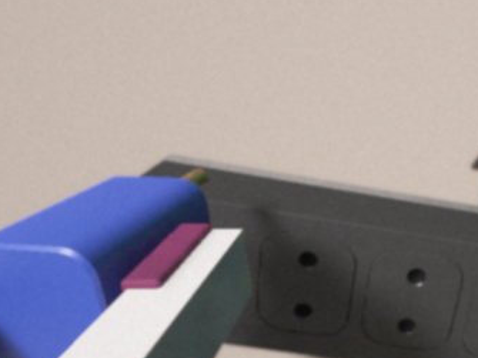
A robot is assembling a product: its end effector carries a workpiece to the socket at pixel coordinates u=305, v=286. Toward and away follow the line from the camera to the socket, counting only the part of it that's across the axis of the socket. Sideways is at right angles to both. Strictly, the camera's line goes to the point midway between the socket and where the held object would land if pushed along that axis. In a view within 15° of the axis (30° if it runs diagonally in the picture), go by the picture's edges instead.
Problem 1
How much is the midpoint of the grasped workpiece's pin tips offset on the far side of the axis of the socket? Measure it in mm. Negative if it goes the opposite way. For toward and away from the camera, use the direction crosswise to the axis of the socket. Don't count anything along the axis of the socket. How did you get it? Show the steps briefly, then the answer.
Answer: Tip at [208, 210], socket at [305, 286]
Gap along the axis ≈ 12.6 mm
Pushed straight in, it lands at [226, 191]
Its miss has a component of 45.8 px toward the camera
Scale that way ≈ 2.9 px/mm
Offset = 45.8 / 2.9 = 15.8 mm
So: -15.8

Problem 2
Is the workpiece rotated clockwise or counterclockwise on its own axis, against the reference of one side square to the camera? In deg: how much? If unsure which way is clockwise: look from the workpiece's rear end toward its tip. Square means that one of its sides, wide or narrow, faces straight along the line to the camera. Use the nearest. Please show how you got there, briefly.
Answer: Across its tip, its midline runs from [200, 168] to [215, 249]
Square to the camera, that would run from [177, 175] to [237, 243]
So it's rolled about 35° clockwise
So: Clockwise, 35 deg

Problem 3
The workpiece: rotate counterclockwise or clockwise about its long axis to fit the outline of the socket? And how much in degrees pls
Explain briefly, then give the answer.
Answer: Across its tip, its midline runs from [200, 168] to [215, 249]
Matched to the socket, that would run from [209, 169] to [207, 248]
So it's rolled about 11° counterclockwise
So: Clockwise, 11 deg

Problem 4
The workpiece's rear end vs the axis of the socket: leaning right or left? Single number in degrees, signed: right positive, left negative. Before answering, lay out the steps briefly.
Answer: Tip at [208, 210]
30 mm back along its center line: [127, 269]
If it were straight, that would be at [146, 272]
The difference has a component of 19.3 px left
At about 5.2 px/mm, that's 19.3 / 5.2 = 3.7 mm
Its rear end leans asin(3.7 / 30) = 7° that way, so its tip points right
So: -7

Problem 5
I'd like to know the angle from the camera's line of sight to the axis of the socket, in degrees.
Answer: 37 deg
